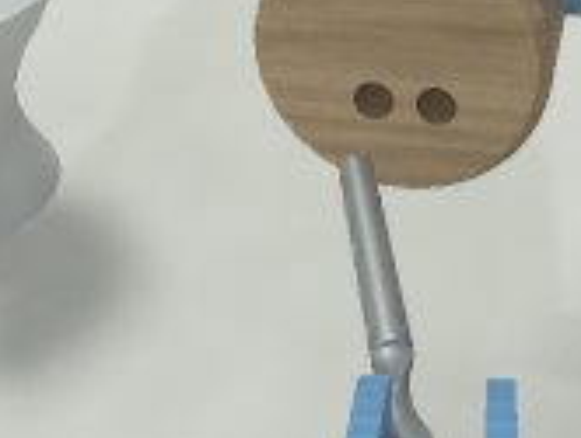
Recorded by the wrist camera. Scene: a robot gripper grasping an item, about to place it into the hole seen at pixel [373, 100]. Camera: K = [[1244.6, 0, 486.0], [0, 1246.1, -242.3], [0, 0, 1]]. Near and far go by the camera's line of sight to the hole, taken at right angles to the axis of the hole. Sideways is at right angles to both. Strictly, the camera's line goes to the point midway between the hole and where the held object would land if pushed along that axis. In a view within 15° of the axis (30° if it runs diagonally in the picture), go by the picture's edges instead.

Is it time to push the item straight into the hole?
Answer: No. Swing the item's back end 19° left and 9° to the far side, pivoting on its leading end. Shift the item 1.3 mm left and 2.8 mm to the near side. Then guide it straight in.
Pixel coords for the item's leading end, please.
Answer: (356, 169)
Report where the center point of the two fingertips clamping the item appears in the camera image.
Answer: (439, 411)
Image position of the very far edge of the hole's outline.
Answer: (366, 116)
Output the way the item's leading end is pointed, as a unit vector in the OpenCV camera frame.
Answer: [-0.21, -0.24, 0.95]
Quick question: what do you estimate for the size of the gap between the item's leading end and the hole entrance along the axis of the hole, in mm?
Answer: 8.4 mm
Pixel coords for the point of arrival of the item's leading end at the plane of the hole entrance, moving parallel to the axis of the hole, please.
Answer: (375, 125)
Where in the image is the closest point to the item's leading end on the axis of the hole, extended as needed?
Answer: (354, 142)
